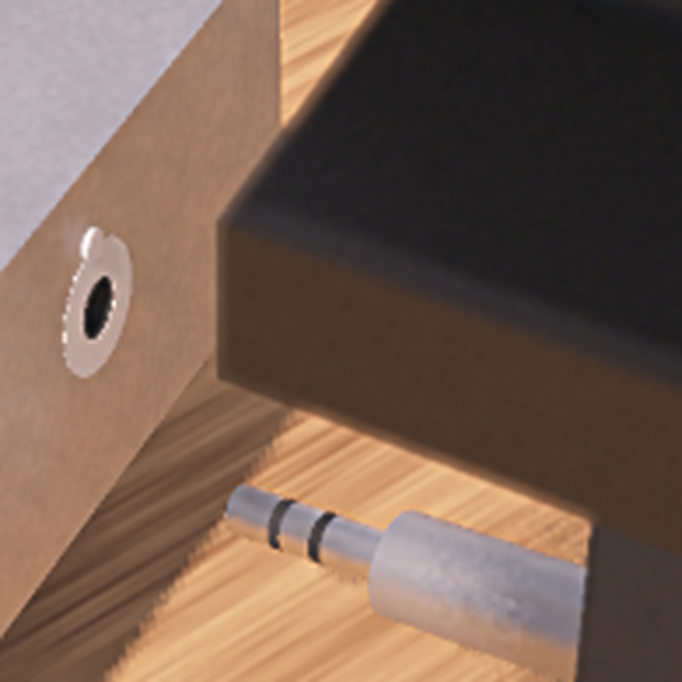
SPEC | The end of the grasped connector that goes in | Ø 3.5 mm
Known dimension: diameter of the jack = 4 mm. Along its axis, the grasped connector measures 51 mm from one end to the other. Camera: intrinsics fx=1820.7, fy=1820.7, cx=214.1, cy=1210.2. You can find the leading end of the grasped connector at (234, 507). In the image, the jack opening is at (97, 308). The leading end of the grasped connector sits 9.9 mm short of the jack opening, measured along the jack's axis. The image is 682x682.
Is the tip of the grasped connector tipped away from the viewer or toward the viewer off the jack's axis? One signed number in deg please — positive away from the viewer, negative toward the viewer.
12
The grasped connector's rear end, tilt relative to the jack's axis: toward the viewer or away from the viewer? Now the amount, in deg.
toward, 12°
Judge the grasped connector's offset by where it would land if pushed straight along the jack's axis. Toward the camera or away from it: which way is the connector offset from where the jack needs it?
Away
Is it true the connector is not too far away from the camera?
No
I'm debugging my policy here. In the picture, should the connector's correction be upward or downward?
Upward
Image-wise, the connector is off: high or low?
Low
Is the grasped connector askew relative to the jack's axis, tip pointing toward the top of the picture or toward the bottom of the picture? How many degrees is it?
down, 2°
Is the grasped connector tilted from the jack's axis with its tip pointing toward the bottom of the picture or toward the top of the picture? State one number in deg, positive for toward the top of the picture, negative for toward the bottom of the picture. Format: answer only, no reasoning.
-2
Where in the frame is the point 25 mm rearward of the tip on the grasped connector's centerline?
(536, 611)
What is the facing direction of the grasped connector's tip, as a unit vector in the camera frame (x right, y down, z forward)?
[-0.79, -0.44, 0.42]
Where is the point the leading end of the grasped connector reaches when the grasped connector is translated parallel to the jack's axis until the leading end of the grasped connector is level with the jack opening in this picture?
(115, 461)
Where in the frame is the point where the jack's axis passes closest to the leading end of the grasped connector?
(228, 355)
